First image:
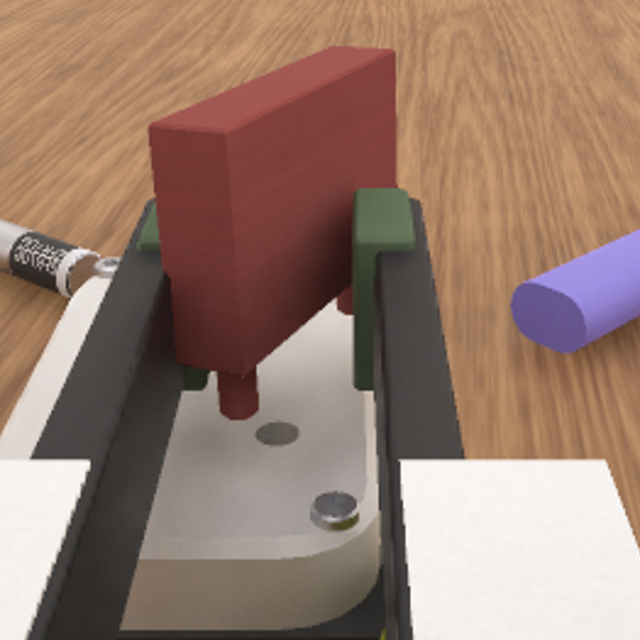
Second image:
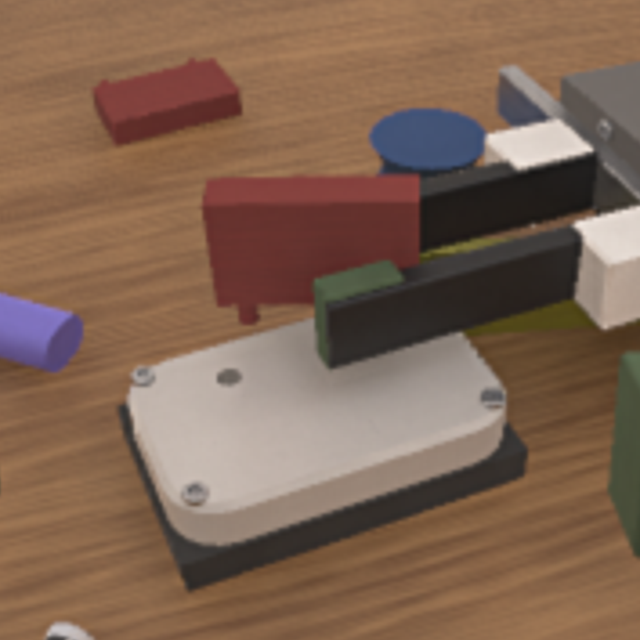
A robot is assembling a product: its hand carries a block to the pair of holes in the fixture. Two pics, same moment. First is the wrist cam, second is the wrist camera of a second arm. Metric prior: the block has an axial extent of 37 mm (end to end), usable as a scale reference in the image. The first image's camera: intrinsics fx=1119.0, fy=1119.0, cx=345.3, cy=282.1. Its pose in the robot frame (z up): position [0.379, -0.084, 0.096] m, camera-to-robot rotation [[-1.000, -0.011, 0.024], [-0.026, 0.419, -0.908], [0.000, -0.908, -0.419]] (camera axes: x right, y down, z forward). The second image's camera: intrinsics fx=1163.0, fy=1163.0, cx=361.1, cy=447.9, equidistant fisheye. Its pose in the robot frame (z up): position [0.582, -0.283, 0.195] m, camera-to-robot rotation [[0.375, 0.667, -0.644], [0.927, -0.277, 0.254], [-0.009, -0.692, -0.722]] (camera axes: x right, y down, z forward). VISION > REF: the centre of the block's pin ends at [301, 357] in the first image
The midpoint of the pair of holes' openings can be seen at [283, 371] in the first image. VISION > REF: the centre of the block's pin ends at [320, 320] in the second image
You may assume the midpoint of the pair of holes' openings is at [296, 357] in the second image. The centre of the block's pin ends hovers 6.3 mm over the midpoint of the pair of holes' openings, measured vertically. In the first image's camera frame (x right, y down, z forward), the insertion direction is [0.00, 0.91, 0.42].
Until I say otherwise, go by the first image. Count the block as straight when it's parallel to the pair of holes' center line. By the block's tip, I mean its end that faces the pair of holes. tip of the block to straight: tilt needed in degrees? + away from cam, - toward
+2°
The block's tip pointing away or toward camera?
toward
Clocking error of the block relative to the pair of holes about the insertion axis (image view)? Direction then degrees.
CW 25 deg
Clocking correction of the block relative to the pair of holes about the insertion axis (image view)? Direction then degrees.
CCW 25 deg
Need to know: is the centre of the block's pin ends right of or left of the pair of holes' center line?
Right
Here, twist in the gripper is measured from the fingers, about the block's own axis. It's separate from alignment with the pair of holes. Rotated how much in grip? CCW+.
-25°
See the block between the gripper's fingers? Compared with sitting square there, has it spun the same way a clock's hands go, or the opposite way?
It has spun the same way as a clock's hands, by 25°.
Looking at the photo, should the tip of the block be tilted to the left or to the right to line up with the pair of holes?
To the left.
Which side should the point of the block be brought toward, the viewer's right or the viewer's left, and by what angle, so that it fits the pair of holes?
The viewer's left, 2°
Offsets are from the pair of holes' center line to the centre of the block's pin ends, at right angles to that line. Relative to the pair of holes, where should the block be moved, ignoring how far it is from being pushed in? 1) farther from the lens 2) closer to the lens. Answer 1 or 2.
1
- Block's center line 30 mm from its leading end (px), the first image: [289, 139]
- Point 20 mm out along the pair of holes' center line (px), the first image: [280, 241]
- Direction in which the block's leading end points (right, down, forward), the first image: [0.03, 0.92, 0.38]
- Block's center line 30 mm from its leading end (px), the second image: [313, 216]
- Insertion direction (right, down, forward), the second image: [0.01, 0.69, 0.72]
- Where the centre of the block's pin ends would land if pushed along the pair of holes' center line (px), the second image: [321, 340]
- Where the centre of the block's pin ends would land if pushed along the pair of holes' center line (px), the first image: [302, 397]
